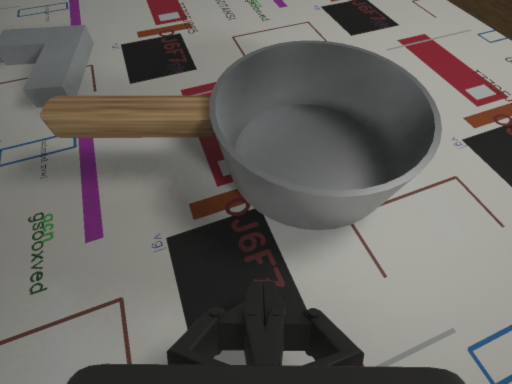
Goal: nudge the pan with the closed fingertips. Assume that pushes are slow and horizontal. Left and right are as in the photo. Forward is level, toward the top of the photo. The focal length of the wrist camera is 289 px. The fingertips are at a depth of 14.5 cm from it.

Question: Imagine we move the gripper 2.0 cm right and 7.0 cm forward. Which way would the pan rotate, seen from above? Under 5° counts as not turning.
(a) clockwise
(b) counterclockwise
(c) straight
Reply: c

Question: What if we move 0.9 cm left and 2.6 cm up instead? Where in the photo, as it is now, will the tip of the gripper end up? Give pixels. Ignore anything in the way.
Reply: [242, 277]

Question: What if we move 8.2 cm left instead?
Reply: [99, 292]
